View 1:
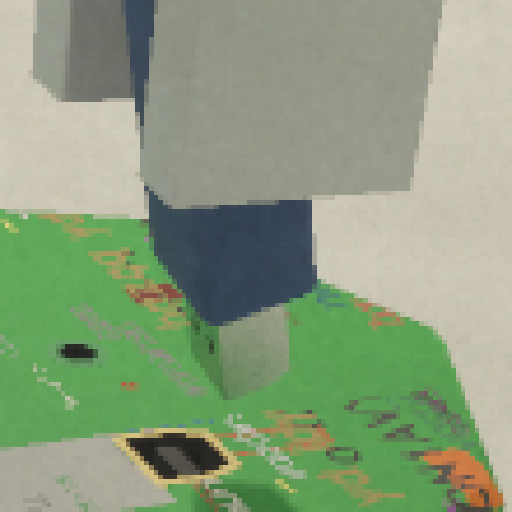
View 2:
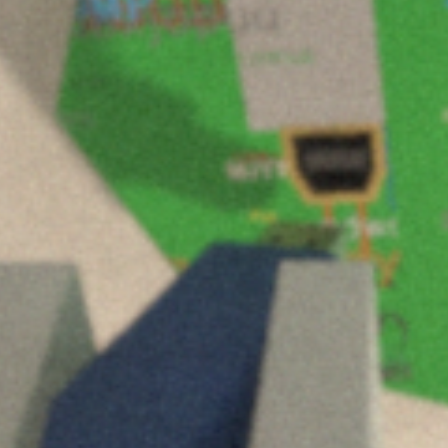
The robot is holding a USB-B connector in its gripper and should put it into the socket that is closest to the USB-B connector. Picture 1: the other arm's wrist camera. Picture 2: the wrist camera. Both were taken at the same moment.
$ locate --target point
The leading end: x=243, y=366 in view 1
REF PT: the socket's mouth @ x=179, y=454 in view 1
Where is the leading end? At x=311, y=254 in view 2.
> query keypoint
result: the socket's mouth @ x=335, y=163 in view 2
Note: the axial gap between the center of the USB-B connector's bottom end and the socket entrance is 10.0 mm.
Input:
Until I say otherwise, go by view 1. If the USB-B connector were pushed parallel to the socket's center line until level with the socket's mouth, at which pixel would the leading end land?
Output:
x=231, y=459

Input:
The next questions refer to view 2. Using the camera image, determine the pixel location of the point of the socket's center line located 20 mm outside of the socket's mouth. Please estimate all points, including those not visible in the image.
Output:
x=320, y=280

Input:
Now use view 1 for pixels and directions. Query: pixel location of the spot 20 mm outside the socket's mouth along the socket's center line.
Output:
x=201, y=265

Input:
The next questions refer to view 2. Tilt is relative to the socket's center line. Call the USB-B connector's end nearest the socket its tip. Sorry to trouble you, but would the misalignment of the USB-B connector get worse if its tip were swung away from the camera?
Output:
Yes

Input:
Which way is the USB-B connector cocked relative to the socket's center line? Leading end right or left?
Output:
right

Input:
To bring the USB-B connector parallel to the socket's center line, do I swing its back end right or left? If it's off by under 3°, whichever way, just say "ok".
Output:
right

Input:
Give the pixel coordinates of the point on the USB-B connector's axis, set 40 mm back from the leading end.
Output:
x=168, y=431

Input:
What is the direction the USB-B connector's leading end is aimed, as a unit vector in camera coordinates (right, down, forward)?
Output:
[0.19, -0.43, 0.89]

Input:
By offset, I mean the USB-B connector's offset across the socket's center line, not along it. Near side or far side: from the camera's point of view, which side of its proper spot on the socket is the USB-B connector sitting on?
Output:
Far side

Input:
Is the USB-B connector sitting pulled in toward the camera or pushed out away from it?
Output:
Pushed out away from the camera, 4.9 mm.

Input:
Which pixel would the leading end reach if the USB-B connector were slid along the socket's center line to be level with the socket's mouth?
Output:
x=319, y=198

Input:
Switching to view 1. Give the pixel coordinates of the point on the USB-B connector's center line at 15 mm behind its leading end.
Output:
x=231, y=245
